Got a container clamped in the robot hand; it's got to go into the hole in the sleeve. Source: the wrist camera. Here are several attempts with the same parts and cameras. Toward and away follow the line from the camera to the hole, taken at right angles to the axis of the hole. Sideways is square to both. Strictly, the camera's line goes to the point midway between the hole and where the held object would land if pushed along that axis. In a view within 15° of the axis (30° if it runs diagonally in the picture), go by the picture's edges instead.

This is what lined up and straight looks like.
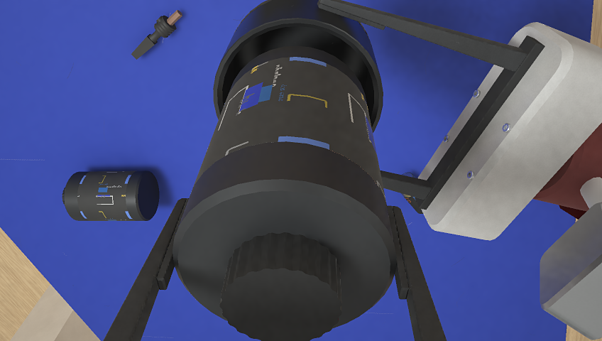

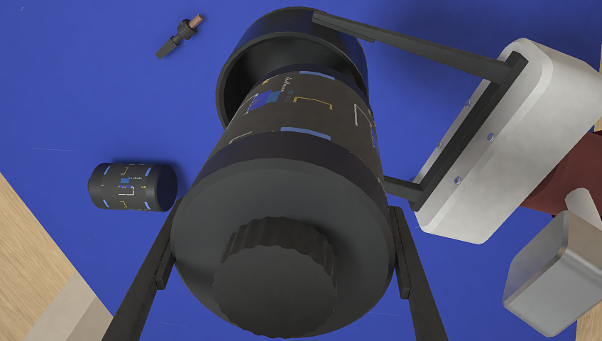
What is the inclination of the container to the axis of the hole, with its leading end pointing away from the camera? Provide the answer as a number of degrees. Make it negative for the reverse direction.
8
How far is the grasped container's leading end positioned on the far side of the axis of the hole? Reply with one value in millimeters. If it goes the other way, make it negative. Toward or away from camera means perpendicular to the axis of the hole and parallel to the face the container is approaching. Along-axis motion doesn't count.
-4.1
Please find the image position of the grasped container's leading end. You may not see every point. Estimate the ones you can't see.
(306, 129)
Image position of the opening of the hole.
(291, 108)

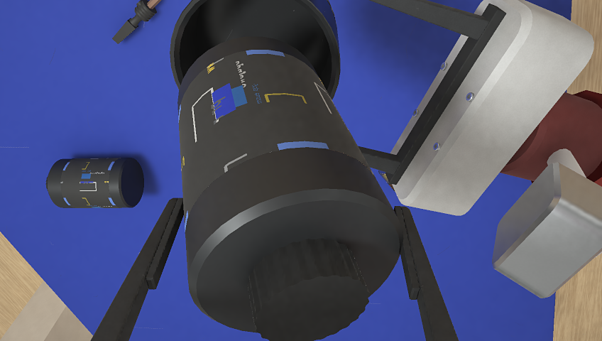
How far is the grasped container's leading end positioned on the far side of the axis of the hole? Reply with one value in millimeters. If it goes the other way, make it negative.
7.6
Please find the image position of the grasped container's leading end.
(251, 102)
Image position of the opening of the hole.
(255, 69)

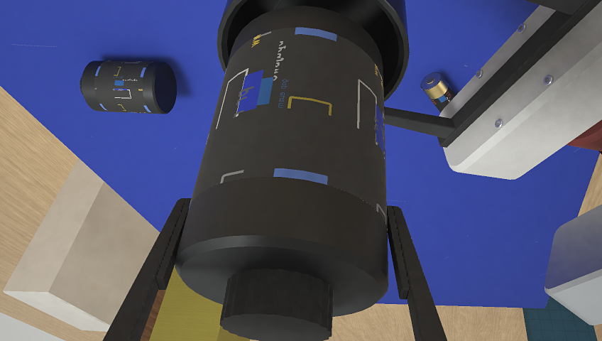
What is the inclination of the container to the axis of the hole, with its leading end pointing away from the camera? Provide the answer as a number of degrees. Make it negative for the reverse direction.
-1
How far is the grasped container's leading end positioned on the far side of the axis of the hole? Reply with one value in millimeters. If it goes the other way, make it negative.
2.0
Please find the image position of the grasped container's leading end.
(306, 69)
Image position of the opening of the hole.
(311, 61)

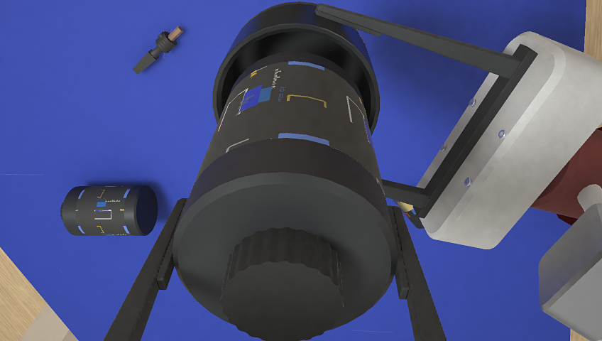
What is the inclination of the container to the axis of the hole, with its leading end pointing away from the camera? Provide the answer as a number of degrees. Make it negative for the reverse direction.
0
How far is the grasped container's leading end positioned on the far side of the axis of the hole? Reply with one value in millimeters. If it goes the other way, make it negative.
0.2
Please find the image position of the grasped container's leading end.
(295, 117)
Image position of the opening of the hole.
(295, 108)

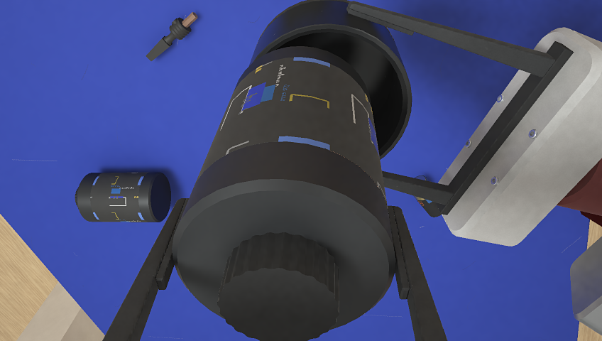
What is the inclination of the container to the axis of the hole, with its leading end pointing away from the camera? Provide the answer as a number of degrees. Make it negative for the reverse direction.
0
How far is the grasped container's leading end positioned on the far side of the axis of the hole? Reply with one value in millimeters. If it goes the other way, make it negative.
-1.3
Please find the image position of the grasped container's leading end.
(301, 112)
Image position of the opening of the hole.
(325, 110)

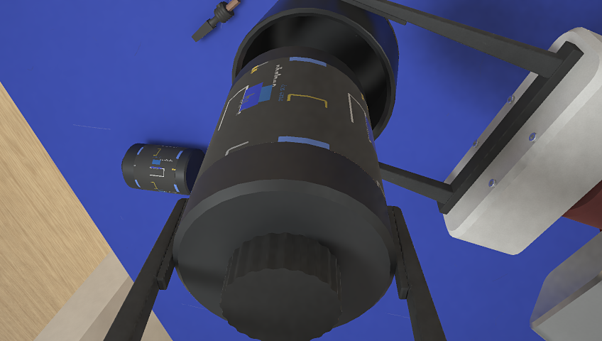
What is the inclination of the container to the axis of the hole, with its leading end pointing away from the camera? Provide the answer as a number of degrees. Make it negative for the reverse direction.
5
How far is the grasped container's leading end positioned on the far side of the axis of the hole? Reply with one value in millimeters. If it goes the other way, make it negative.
3.3
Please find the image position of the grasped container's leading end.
(297, 111)
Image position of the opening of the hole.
(310, 93)

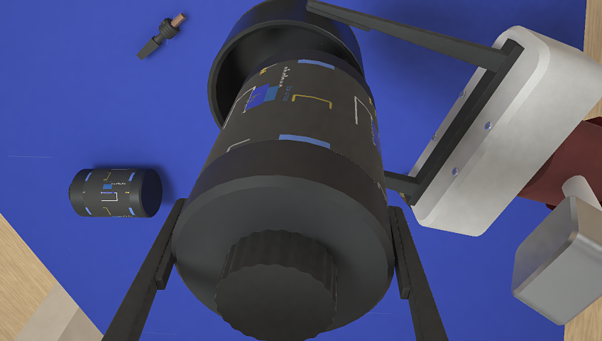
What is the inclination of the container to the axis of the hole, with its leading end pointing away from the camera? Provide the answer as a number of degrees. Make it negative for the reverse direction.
1
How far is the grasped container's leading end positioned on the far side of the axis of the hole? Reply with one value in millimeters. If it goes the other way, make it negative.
-3.9
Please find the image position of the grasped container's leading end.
(306, 115)
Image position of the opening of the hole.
(286, 101)
